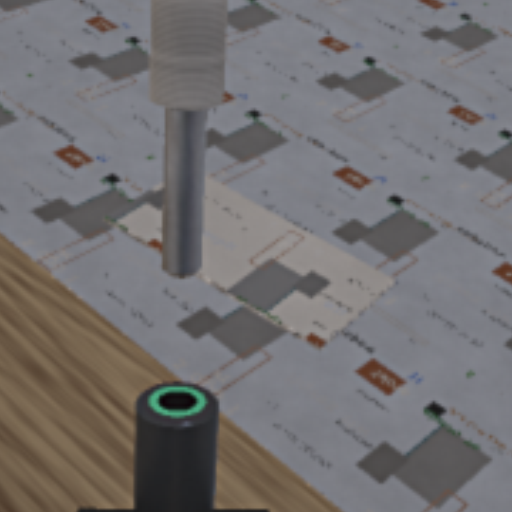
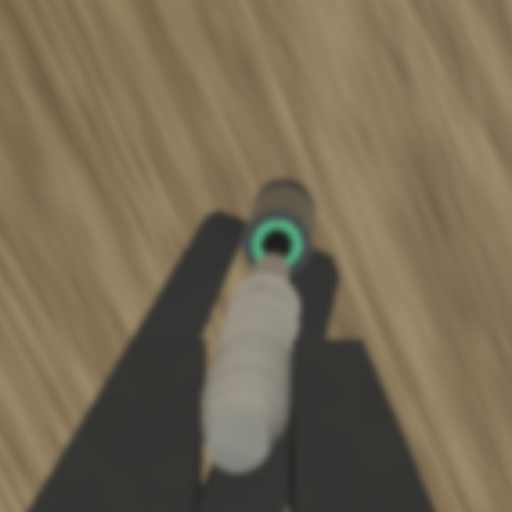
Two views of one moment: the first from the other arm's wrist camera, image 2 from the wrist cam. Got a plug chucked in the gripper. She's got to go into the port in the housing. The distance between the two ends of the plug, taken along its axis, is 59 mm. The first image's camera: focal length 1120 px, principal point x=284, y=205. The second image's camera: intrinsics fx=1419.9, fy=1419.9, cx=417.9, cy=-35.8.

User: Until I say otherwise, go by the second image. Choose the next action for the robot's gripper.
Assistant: It's lined up and straight, so guide it straight in.
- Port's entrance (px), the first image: x=177, y=401
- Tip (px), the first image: x=181, y=272
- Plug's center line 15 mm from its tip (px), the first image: x=185, y=129
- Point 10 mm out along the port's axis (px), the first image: x=180, y=316
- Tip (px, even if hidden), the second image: x=271, y=269
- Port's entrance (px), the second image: x=277, y=244
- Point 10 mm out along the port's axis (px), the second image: x=273, y=261
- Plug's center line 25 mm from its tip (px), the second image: x=261, y=325
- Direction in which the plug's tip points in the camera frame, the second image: [-0.06, 0.00, 1.00]
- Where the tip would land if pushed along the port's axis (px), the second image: x=276, y=244
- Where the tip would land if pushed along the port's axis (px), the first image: x=177, y=401
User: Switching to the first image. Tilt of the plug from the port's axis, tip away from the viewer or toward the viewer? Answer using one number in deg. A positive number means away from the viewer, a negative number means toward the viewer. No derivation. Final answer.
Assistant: 0
